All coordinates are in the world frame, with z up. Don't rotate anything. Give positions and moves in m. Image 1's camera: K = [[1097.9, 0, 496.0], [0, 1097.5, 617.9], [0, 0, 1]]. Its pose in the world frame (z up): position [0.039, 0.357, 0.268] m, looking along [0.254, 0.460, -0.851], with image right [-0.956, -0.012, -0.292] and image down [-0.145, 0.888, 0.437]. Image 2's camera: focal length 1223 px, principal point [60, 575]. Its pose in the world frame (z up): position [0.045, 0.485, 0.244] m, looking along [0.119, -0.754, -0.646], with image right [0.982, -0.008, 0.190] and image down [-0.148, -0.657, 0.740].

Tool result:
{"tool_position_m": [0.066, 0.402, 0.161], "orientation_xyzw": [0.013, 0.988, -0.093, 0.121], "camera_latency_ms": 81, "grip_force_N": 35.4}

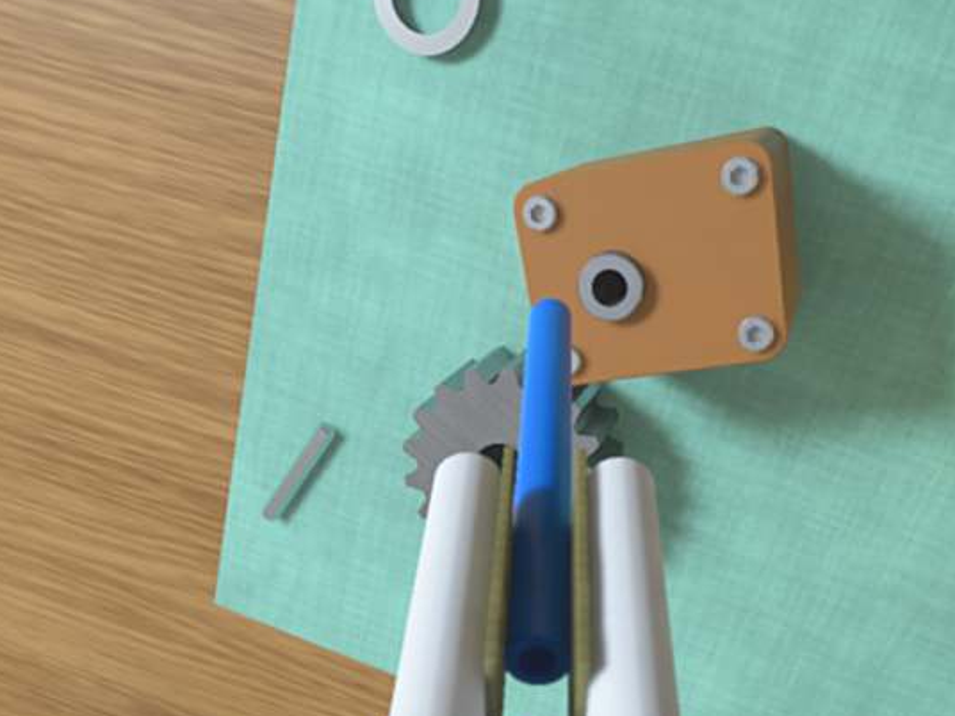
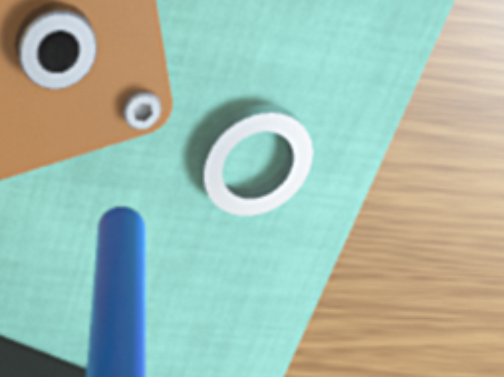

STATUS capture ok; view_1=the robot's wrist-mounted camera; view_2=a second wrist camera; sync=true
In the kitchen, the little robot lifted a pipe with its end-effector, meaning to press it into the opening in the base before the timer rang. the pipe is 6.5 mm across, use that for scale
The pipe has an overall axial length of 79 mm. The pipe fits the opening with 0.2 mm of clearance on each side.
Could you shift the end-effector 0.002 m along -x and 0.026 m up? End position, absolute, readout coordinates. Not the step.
[0.064, 0.402, 0.187]
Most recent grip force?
35.4 N
